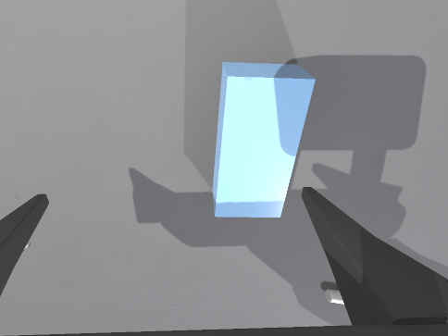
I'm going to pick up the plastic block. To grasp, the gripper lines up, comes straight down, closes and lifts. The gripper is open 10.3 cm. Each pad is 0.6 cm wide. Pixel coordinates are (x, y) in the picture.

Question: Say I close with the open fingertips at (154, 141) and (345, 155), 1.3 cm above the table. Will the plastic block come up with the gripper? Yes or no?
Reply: Yes
